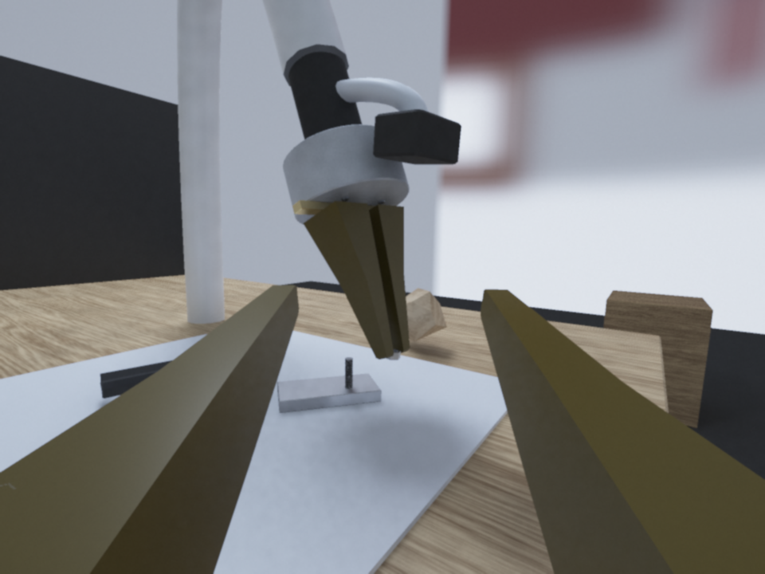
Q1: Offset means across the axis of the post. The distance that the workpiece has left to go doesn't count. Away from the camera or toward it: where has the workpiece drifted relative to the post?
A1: Toward it
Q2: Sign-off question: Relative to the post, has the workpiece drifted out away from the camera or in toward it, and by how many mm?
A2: In toward the camera, 23.6 mm
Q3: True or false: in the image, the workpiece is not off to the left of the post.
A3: True
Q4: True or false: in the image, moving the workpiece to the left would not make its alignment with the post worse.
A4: True
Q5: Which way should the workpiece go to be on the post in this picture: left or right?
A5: left
